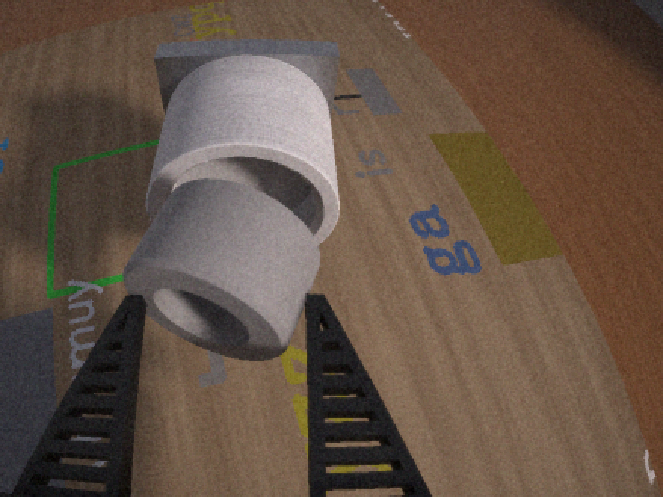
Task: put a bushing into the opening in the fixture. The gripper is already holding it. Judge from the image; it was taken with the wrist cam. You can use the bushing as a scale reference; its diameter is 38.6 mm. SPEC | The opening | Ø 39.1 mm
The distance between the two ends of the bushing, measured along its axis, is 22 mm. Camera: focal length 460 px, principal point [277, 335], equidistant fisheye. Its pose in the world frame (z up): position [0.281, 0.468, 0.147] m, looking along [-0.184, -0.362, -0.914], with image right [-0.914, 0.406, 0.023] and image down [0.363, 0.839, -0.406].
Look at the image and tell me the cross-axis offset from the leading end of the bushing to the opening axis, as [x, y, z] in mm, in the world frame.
[0.5, -0.2, -8.1]
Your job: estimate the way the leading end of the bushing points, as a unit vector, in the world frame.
[-0.70, -0.72, 0.00]
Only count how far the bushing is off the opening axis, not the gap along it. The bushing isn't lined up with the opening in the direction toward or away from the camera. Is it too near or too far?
Too near
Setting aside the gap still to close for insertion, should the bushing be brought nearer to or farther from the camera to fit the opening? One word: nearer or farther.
farther
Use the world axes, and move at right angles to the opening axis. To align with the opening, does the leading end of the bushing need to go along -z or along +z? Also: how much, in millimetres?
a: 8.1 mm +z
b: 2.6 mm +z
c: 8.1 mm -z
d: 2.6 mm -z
c
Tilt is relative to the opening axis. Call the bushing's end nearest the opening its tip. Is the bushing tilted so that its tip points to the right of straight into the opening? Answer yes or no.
yes
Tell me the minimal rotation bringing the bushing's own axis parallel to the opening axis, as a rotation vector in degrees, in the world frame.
[0, 0, 20]
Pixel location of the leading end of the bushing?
[240, 238]
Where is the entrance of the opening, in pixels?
[242, 215]
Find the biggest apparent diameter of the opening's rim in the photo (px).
149 px
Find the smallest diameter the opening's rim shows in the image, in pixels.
93 px
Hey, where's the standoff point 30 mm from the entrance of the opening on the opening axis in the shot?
[237, 317]
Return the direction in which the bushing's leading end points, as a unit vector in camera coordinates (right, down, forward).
[0.35, -0.85, 0.39]
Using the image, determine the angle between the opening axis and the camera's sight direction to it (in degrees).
51.2°
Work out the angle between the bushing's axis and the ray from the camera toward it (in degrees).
58.2°
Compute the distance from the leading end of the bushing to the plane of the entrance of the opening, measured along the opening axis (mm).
13.6 mm
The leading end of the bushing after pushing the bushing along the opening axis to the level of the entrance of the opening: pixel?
[243, 194]
